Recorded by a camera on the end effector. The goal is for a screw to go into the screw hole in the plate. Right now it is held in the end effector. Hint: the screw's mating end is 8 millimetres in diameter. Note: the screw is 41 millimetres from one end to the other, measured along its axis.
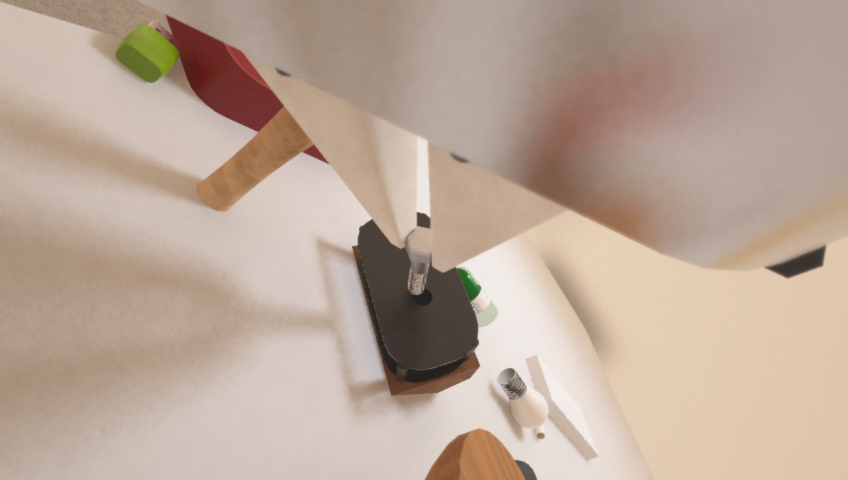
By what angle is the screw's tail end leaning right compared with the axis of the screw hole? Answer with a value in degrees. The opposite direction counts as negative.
0
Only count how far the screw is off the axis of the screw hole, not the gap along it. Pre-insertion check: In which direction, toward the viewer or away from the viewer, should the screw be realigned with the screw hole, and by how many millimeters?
Toward the viewer, 3 mm
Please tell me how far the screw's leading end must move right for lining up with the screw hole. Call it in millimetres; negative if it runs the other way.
+4
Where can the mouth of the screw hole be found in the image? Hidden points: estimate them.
(422, 296)
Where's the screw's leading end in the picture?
(415, 287)
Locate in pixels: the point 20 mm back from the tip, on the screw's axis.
(419, 266)
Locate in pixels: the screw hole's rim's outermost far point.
(424, 288)
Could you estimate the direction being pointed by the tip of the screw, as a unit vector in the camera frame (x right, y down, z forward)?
[-0.09, 0.55, 0.83]
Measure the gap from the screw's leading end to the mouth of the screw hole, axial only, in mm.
1
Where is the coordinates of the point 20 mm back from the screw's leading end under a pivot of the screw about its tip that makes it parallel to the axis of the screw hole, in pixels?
(419, 266)
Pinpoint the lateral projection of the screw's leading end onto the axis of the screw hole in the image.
(423, 295)
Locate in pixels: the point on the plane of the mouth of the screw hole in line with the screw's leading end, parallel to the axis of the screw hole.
(415, 288)
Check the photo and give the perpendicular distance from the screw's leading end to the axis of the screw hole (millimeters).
5
